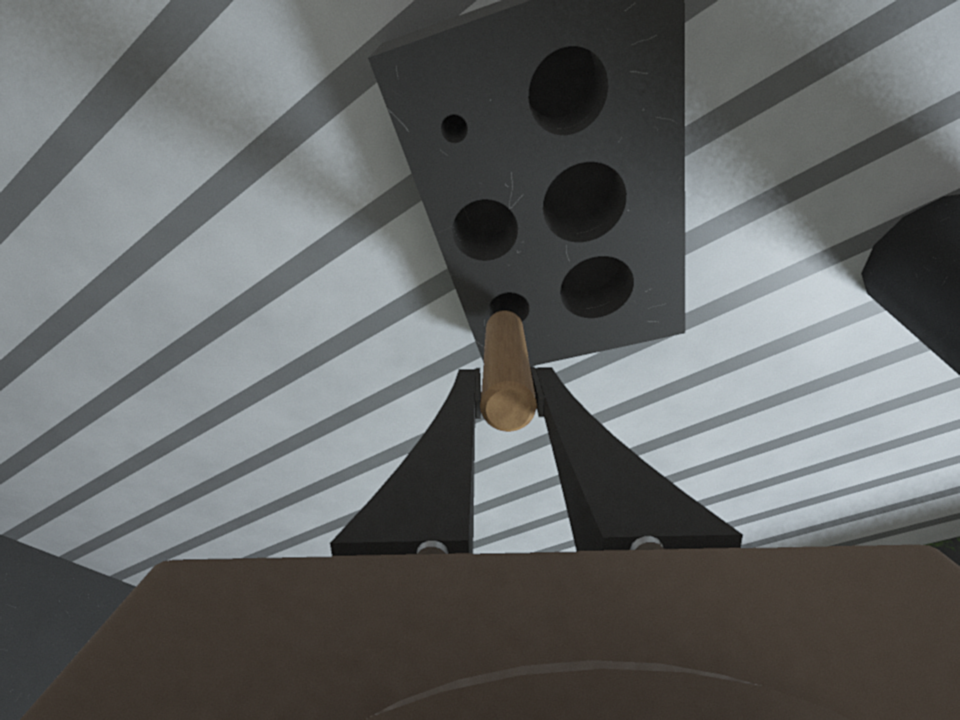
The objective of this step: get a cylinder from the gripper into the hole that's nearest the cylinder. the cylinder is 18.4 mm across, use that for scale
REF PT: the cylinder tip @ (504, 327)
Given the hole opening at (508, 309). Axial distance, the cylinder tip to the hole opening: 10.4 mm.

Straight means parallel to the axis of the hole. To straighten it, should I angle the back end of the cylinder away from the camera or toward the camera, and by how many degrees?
Away from the camera, 21 degrees
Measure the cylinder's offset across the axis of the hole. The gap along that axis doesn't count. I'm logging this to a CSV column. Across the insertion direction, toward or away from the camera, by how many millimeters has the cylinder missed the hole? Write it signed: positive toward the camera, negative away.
-3.4
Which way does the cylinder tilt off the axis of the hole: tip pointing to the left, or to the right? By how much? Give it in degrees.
0°
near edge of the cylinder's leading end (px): (503, 314)
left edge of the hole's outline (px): (488, 311)
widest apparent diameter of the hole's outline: 42 px
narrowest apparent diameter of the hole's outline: 34 px
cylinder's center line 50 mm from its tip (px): (506, 363)
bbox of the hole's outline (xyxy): [488, 292, 529, 326]
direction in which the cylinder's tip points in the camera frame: [0.03, -0.35, 0.94]
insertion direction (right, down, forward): [-0.01, -0.66, 0.75]
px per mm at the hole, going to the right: 1.9
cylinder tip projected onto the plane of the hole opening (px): (503, 315)
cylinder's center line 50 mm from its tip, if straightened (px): (510, 399)
